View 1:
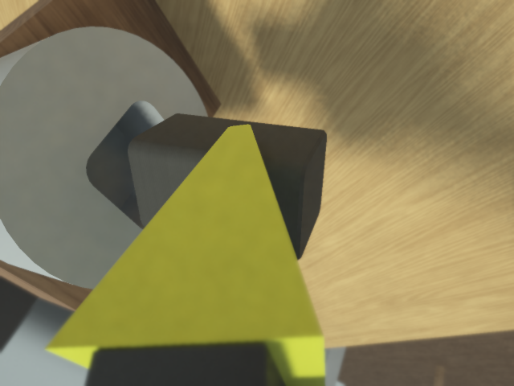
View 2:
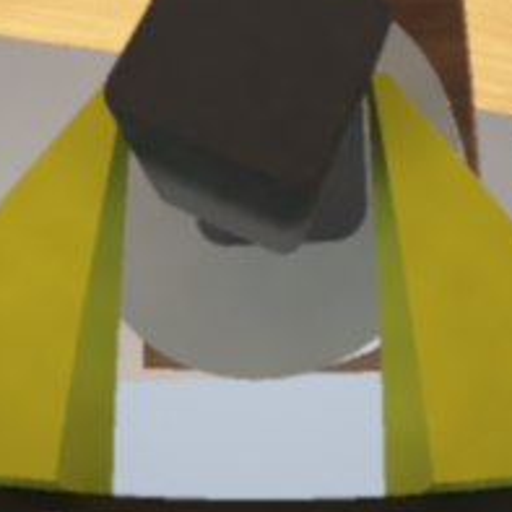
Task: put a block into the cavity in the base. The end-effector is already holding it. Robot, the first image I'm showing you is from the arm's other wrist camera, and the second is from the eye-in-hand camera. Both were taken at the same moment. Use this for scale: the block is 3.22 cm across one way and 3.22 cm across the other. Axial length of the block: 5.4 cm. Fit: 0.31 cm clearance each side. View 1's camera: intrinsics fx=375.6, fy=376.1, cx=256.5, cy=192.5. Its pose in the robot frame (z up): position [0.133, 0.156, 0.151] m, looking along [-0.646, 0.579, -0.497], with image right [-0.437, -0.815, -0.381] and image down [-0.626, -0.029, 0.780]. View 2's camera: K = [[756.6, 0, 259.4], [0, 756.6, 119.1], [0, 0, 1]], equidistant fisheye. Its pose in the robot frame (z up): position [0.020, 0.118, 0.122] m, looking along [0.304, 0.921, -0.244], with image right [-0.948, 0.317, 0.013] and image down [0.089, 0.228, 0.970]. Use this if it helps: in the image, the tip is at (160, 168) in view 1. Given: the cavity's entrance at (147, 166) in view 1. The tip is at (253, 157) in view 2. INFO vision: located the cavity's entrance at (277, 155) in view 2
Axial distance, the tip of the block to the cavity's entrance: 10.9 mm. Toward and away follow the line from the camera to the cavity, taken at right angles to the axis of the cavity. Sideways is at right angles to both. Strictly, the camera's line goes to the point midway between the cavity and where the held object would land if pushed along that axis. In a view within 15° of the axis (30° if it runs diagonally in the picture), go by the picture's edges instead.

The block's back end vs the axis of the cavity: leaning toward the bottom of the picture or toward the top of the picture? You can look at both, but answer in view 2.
up

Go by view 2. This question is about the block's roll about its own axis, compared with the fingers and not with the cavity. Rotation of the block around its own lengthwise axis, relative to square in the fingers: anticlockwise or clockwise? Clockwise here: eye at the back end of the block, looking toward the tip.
clockwise

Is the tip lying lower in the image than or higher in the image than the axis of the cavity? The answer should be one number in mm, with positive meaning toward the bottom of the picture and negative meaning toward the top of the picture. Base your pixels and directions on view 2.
2.9

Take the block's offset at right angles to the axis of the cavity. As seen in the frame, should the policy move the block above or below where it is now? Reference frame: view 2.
Above

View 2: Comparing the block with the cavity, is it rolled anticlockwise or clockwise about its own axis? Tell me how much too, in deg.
24.6° clockwise

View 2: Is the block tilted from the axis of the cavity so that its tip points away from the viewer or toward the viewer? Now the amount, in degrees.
13.2° away
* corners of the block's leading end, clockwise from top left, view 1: (125, 143), (178, 113), (186, 186), (142, 227)
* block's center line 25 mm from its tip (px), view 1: (226, 179)
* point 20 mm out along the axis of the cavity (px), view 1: (185, 166)
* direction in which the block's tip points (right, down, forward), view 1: [-0.94, -0.16, 0.30]
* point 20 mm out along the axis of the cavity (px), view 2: (246, 136)
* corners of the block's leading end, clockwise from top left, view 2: (218, 65), (351, 122), (291, 256), (153, 193)
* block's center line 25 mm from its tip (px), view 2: (252, 117)
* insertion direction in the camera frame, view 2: [0.32, 0.23, 0.92]
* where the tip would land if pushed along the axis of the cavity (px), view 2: (270, 166)
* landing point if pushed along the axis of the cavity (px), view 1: (141, 168)

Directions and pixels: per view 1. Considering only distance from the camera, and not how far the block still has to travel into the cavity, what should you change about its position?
Move it farther from the camera
